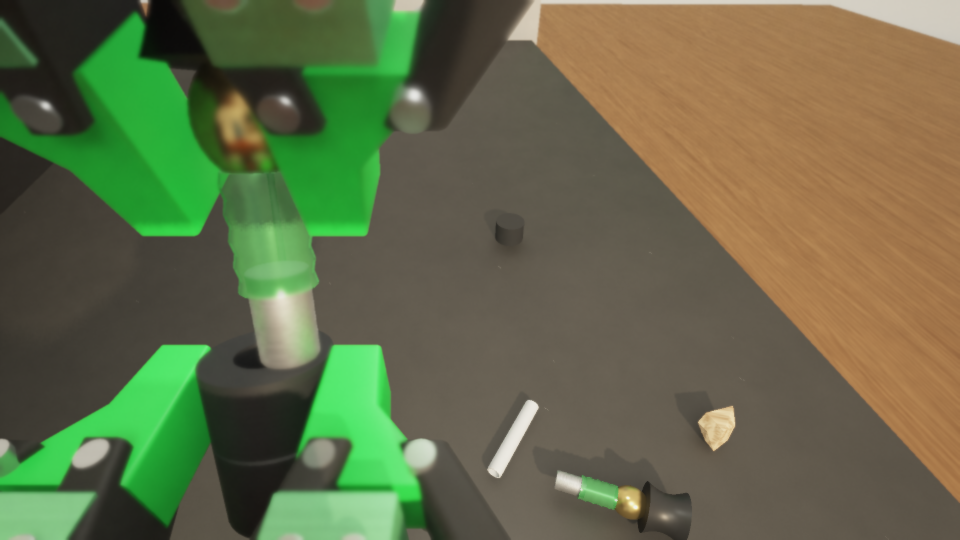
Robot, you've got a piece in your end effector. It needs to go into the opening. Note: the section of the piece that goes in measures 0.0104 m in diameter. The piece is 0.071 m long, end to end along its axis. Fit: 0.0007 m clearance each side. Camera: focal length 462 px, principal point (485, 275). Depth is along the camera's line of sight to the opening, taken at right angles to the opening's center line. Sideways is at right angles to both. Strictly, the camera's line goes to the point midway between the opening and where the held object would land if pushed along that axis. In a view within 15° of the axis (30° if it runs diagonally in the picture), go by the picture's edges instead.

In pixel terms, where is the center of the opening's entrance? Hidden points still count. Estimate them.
(267, 353)
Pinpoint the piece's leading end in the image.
(291, 355)
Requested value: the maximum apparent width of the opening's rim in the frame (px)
68 px
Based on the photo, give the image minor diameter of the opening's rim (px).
26 px
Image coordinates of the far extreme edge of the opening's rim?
(266, 341)
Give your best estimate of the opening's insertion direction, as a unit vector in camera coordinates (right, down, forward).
[0.00, 0.95, 0.32]
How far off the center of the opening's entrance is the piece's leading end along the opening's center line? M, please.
0.0002 m
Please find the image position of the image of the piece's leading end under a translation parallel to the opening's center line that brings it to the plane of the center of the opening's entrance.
(291, 356)
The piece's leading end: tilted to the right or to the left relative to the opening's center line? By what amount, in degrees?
right, 1°
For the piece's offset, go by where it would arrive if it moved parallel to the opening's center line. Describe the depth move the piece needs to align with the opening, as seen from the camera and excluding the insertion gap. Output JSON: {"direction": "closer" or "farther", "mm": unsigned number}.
{"direction": "farther", "mm": 3.4}
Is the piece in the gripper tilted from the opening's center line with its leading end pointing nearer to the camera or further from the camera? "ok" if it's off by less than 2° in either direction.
ok
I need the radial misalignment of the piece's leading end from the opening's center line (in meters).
0.0052 m
